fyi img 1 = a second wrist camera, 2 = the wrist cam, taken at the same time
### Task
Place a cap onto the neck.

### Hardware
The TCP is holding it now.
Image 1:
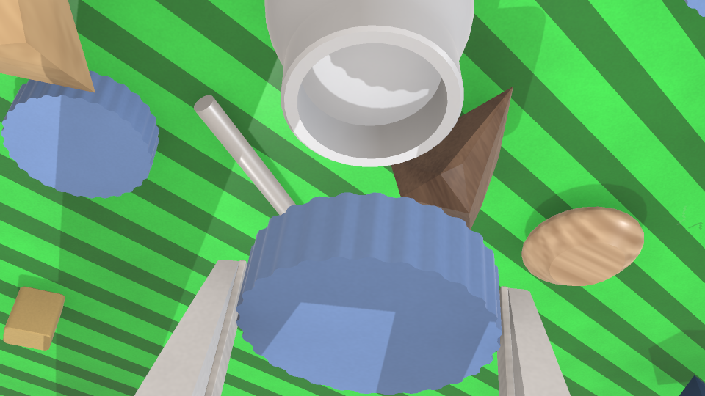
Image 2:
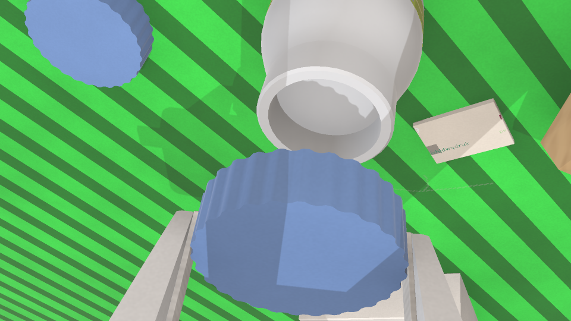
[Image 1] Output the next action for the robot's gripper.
Swing the cap's tail end 6° right, pivoting on its leading end. Move the cap 0.9 mm right and 7.8 mm to the near side. Then slide it straight on.
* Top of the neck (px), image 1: (372, 105)
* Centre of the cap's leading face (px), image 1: (372, 274)
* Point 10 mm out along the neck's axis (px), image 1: (373, 138)
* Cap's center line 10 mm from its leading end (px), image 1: (368, 321)
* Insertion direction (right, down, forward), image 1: [0.00, -0.75, 0.66]
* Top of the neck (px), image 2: (323, 123)
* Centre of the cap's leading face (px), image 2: (302, 217)
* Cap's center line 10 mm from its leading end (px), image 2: (298, 255)
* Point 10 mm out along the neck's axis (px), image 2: (317, 149)
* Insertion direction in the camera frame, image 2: [0.20, -0.74, 0.65]
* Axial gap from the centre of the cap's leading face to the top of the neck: 38.1 mm
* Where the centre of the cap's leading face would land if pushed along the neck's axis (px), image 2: (327, 103)
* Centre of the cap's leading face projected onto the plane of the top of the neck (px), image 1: (368, 132)
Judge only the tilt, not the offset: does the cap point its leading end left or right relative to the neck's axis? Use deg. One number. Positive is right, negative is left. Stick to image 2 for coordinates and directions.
-6
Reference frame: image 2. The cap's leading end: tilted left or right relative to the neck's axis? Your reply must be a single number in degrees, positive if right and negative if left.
-6
